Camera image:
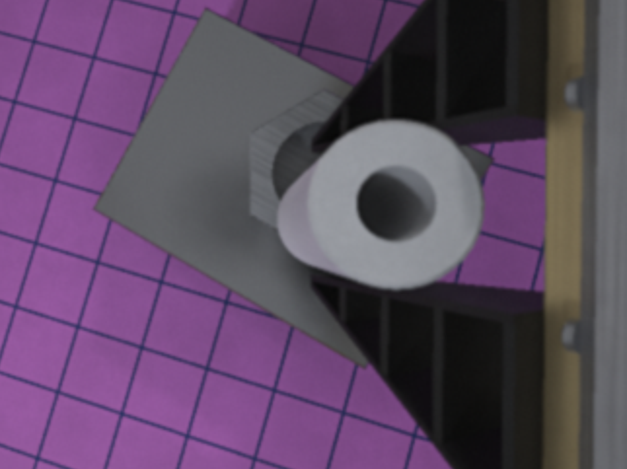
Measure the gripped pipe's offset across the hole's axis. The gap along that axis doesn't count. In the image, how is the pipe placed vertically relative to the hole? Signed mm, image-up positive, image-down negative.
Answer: -14 mm
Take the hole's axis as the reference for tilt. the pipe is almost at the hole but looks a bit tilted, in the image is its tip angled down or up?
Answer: its tip is angled down.
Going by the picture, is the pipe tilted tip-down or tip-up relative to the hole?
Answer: tip-down
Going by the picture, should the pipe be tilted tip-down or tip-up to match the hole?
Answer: tip-up
